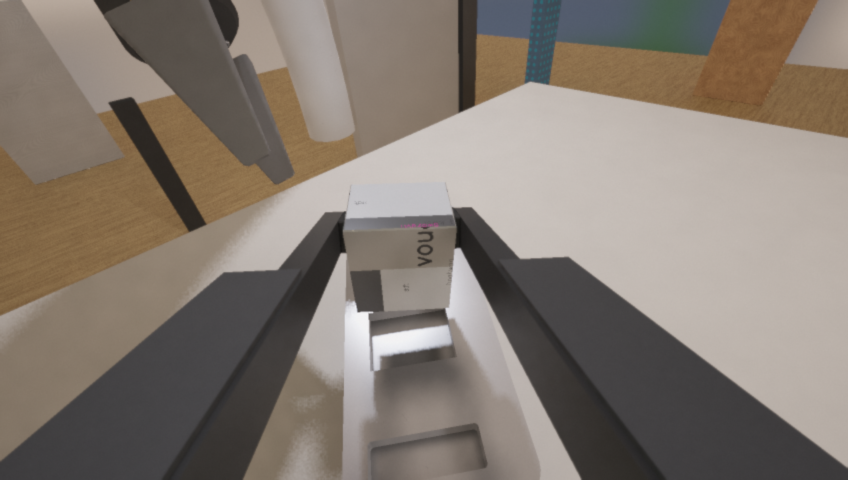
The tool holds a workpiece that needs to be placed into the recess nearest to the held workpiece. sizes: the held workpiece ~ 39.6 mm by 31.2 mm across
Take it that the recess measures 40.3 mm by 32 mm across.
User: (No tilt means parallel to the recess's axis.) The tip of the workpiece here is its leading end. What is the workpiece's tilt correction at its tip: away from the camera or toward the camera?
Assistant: The tip needs 4° away from the camera.

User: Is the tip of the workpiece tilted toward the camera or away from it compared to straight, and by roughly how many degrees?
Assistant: Toward the camera, 4°

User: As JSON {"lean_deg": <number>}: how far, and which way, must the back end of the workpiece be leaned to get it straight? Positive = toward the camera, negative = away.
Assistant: {"lean_deg": 4}

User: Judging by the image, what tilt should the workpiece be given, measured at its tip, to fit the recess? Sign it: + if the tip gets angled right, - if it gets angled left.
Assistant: 5°

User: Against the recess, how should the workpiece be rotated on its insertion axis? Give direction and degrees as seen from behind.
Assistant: Anticlockwise 4°

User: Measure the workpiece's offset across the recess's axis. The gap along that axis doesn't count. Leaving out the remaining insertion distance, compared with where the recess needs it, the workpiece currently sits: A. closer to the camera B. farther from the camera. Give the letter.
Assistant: B

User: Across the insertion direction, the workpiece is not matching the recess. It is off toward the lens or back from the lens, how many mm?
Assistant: Back from the lens, 11 mm.
